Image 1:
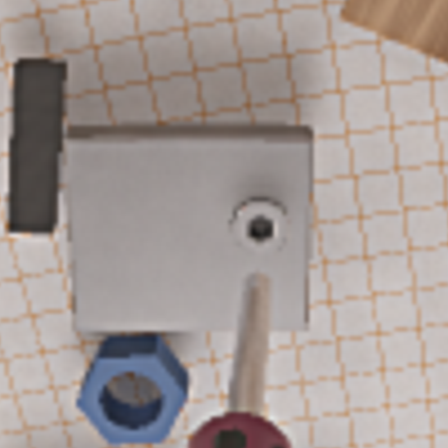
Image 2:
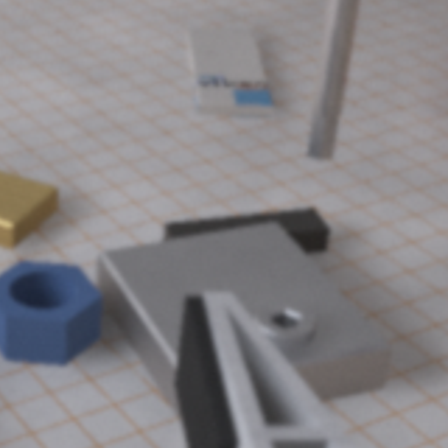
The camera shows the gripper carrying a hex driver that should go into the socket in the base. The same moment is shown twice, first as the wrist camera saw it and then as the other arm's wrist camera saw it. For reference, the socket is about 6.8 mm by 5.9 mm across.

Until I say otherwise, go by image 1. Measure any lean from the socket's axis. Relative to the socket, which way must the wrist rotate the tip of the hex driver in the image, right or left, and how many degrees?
Left, 3 degrees

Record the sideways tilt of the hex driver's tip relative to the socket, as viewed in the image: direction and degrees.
Right, 3°

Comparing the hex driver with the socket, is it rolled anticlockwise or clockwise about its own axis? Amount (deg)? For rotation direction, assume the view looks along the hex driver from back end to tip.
Hard to tell from this view: probably between 5° clockwise and 28° anticlockwise. I'd look again from closer, or from another side.

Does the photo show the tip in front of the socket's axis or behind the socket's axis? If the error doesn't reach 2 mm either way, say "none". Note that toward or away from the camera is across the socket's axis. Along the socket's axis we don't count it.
In front

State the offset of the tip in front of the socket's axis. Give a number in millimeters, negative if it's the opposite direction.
2.9

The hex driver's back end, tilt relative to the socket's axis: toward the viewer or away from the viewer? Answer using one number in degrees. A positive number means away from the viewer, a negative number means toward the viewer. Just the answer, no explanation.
-1
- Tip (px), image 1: (258, 284)
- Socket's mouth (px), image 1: (260, 229)
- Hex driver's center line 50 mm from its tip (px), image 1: (246, 390)
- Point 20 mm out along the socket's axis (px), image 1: (261, 259)
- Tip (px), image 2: (319, 155)
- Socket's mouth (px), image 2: (285, 318)
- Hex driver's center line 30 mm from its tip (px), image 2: (340, 20)
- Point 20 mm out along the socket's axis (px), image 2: (296, 246)
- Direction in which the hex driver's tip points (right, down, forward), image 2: [0.01, 0.84, 0.54]
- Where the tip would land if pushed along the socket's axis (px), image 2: (294, 314)
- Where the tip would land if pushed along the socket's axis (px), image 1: (256, 217)

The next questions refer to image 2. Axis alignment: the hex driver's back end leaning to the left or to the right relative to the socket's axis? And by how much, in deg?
0°

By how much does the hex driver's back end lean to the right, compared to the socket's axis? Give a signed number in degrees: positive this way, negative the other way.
0

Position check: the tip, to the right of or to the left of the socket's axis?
Right
